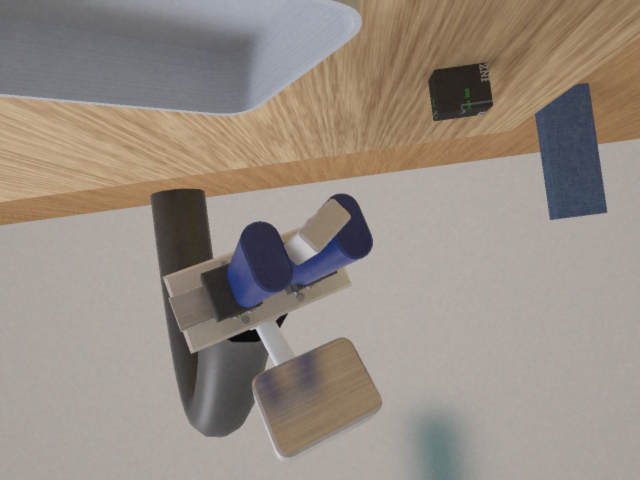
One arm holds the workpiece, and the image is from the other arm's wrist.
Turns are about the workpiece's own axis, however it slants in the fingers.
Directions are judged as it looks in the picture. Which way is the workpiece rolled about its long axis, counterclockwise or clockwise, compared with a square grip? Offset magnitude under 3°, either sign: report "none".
Counterclockwise

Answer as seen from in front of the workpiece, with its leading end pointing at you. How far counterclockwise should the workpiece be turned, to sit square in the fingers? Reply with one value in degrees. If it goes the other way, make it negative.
-25

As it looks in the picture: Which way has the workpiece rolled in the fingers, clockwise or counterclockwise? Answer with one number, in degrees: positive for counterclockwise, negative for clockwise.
+25
